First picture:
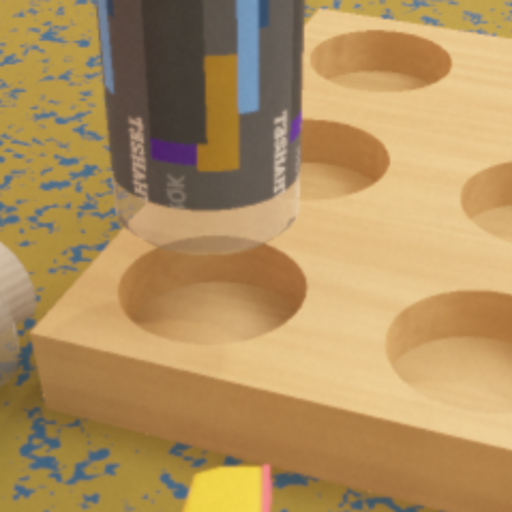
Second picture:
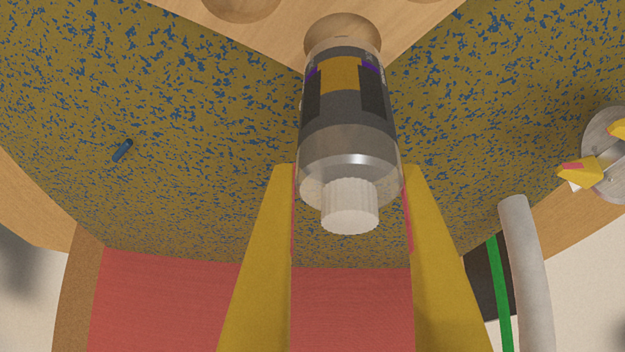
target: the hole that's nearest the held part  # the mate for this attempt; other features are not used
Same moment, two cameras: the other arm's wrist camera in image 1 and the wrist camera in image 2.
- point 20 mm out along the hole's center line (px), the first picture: (207, 208)
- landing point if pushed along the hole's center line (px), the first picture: (212, 285)
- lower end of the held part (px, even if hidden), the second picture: (343, 66)
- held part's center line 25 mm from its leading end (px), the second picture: (345, 99)
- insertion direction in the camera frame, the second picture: [0.00, -0.85, 0.53]
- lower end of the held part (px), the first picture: (208, 212)

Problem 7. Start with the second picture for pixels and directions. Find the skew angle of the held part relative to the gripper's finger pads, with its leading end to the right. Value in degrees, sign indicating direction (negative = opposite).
2
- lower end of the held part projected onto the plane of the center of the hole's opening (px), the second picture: (341, 45)
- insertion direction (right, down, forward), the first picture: [-0.01, 0.70, 0.72]
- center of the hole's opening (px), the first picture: (212, 287)

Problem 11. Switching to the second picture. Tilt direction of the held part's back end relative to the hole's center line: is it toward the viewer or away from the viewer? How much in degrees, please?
2° toward
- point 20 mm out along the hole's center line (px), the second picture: (345, 68)
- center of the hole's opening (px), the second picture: (342, 45)
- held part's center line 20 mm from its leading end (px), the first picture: (205, 123)
